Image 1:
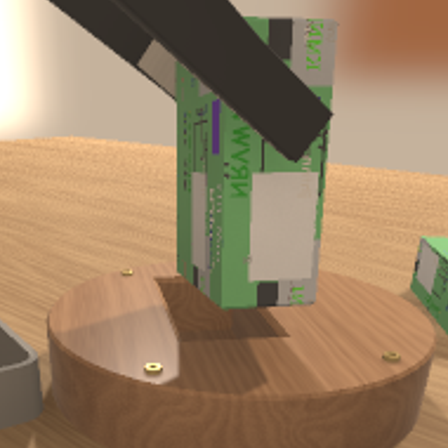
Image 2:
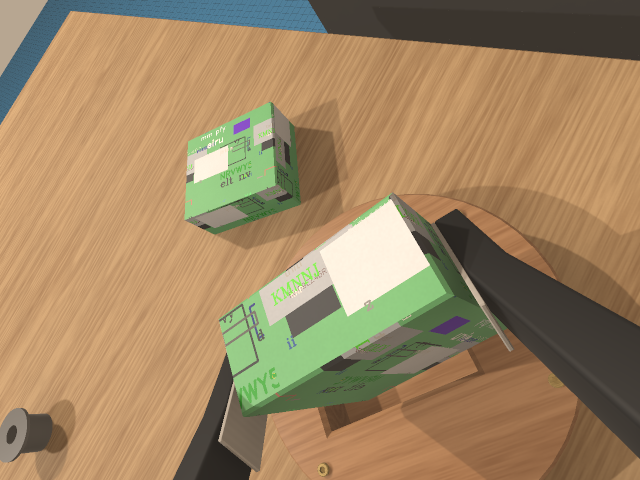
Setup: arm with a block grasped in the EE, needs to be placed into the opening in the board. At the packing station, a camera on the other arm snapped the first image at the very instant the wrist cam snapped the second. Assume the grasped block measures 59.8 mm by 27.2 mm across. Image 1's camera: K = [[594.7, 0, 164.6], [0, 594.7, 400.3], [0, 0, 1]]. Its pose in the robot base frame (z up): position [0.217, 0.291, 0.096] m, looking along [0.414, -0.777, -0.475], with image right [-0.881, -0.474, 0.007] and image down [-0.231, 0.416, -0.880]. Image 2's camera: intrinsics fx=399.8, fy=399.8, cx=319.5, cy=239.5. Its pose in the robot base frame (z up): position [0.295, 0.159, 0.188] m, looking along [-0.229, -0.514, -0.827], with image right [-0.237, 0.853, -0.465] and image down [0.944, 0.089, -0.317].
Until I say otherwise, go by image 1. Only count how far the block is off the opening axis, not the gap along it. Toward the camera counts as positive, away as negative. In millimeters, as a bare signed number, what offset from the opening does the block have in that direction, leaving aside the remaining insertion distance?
19.9
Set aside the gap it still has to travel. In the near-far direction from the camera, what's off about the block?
It's too near the camera.
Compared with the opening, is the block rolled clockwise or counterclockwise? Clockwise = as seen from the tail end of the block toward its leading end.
Counterclockwise
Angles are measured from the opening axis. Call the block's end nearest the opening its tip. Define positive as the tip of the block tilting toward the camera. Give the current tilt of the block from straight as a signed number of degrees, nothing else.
7
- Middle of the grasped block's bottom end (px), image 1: [237, 287]
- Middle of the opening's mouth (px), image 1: [212, 303]
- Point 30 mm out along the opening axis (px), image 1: [216, 217]
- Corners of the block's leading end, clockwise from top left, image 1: [180, 274], [247, 271], [311, 304], [223, 309]
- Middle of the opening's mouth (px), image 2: [383, 363]
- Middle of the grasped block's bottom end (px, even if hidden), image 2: [418, 330]
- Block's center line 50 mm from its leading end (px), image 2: [351, 317]
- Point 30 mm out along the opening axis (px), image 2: [354, 357]
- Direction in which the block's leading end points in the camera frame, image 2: [0.56, 0.25, 0.79]
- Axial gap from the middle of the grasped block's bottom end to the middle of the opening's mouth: 12.3 mm
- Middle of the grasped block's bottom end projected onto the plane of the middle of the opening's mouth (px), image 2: [426, 334]
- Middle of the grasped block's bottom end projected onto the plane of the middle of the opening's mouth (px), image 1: [234, 323]
